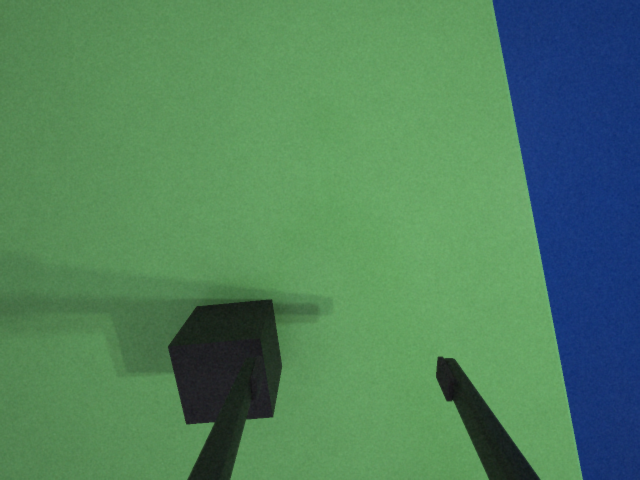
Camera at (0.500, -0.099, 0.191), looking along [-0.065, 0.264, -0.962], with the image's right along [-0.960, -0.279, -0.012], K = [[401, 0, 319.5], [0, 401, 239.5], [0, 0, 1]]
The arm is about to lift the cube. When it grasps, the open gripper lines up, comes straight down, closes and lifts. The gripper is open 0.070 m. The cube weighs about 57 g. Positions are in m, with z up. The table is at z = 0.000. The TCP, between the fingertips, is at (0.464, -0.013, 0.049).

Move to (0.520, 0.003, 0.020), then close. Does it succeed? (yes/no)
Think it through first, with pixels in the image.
Open fingertips: (150, 329) and (297, 329)
Their height above the table: 0.020 m
Way in: clear.
The fingers overlap it by 0.020 m from their tips.
Width at the pads: 0.040 m
Once gripped, the pads press on it head-on.
Weight: about 57 g
Center of mass: (232, 357), 0.017 m horizontally from the middle of where it's gripped
The pads can hold that.
Answer: yes

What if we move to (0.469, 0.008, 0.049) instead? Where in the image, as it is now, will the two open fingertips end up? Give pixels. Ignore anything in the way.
(240, 404) and (408, 405)

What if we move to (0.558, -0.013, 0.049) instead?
(28, 305) and (207, 305)

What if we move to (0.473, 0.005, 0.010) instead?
(248, 347) and (386, 347)

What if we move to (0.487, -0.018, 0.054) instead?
(205, 347) and (387, 347)

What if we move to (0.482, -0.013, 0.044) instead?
(221, 348) and (391, 348)

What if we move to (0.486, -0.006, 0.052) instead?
(203, 369) and (380, 370)

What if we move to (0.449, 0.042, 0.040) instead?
(267, 461) and (418, 461)
